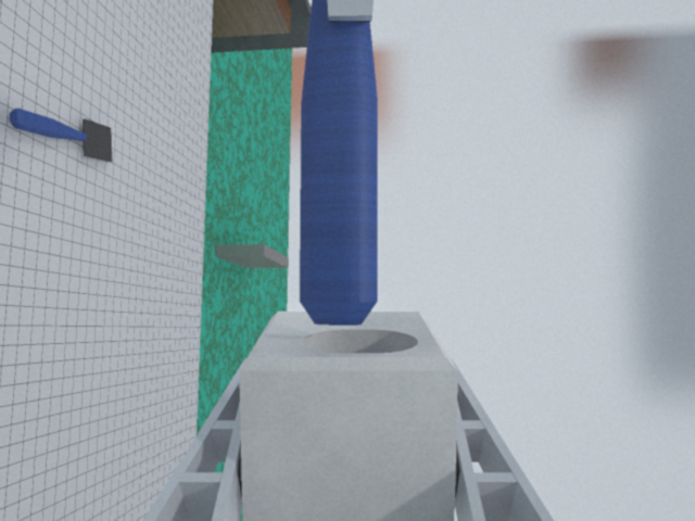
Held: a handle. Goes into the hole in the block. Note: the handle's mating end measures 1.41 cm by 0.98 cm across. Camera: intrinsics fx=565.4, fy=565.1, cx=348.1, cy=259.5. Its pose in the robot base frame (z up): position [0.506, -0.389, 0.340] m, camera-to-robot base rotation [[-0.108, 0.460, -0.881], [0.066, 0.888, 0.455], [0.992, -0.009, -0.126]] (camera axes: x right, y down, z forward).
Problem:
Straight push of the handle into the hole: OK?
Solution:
Not yet. Swing the handle's tail end 10° to the near side, pivoting on its leading end. Twist it 17° counterclockwise, as seen from its tail end. Move the handle 0.39 cm right. Then guide it straight in.
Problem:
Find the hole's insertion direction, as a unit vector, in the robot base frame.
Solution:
[0.35, 0.94, -0.02]
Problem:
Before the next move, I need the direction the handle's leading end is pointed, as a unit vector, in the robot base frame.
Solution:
[0.50, 0.86, -0.01]
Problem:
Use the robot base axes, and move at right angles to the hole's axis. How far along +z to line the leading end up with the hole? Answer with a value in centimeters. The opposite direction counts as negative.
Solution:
+0.36
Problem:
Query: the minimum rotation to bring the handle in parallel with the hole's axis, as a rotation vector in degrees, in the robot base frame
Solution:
[-1, 1, 10]
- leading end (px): x=338, y=324
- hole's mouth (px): x=360, y=340
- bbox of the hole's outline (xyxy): [302, 329, 417, 353]
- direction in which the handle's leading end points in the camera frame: [0.00, 1.00, -0.05]
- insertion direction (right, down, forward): [0.00, 0.99, 0.12]
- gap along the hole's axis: 0.35 cm
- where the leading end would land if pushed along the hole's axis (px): x=338, y=343
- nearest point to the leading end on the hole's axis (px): x=360, y=321
